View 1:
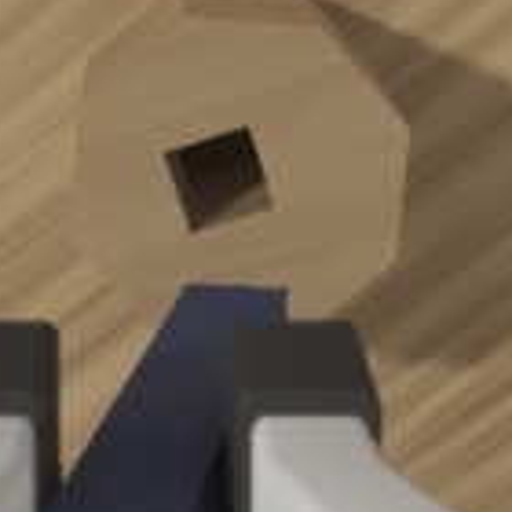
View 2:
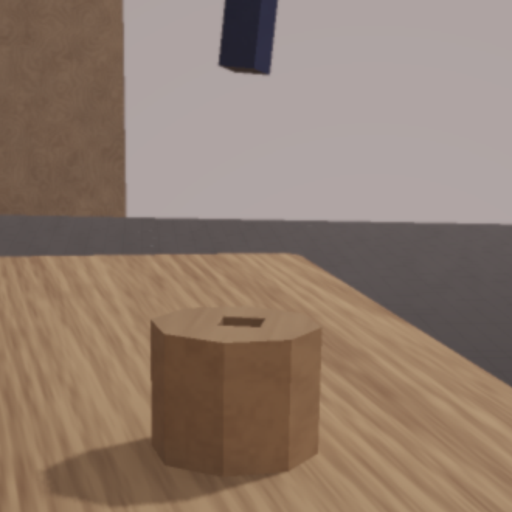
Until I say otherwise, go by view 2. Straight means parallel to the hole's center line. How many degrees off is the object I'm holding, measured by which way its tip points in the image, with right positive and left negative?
-5.4°
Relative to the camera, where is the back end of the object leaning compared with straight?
Away from the camera
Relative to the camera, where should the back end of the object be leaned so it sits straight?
Toward the camera
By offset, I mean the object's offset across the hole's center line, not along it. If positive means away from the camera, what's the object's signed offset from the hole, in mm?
+0.6 mm
